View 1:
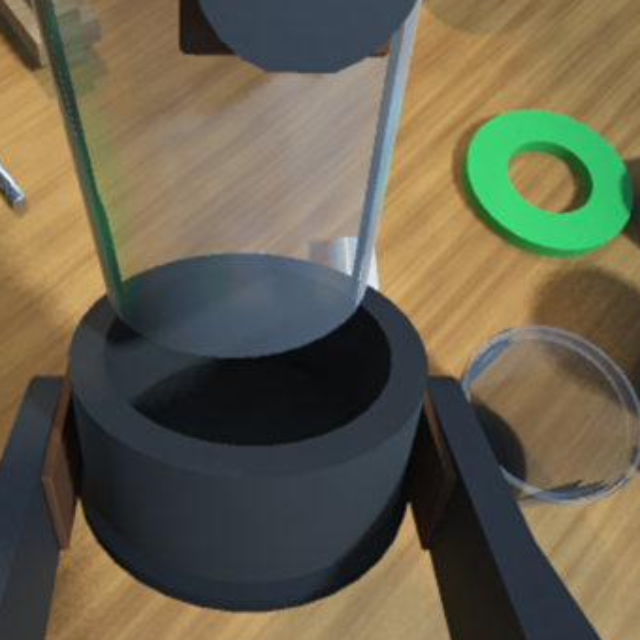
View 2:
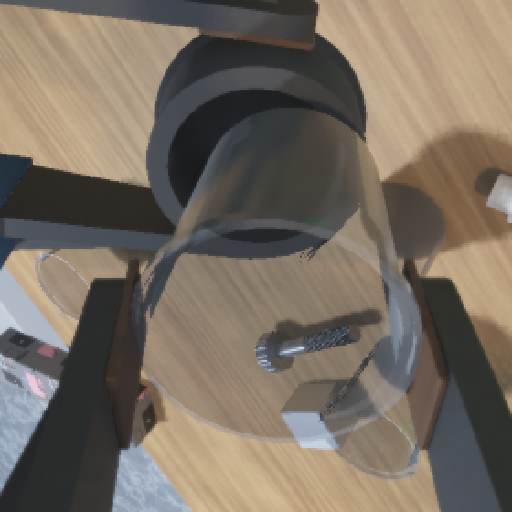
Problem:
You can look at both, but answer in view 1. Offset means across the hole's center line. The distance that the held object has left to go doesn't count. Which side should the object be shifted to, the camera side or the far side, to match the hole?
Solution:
The camera side, 6.7 mm.
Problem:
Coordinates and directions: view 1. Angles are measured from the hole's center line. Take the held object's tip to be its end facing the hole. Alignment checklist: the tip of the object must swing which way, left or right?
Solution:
left
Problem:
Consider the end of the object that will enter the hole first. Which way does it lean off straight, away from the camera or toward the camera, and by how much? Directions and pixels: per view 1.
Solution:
Away from the camera, 5°
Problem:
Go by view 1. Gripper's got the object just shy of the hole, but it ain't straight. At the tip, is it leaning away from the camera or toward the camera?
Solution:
Away
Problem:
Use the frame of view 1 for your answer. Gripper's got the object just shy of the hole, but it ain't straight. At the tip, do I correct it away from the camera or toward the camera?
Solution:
Toward
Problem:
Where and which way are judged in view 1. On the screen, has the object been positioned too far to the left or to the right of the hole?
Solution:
It has been positioned too far to the left.
